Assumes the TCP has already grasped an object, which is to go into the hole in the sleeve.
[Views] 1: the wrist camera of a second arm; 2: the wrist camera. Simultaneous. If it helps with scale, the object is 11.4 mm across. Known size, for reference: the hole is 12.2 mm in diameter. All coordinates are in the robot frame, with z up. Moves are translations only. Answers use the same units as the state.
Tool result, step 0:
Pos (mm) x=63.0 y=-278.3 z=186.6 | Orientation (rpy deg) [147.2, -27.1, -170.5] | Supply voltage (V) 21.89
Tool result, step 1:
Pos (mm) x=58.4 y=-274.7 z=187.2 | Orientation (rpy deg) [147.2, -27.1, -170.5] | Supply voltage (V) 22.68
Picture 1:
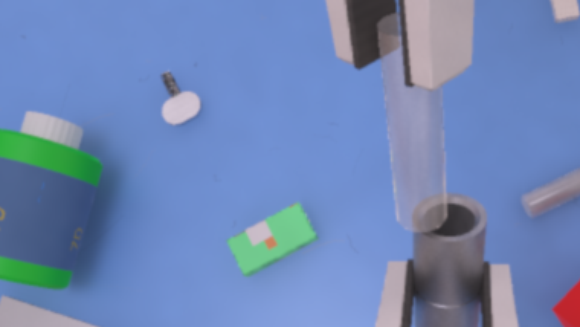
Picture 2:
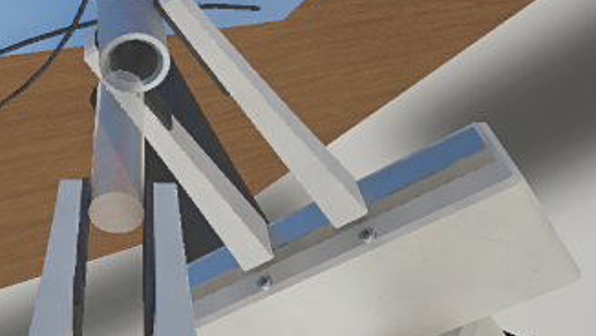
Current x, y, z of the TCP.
x=58.4 y=-274.7 z=187.2

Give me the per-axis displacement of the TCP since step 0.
x=-4.6 y=3.6 z=0.6
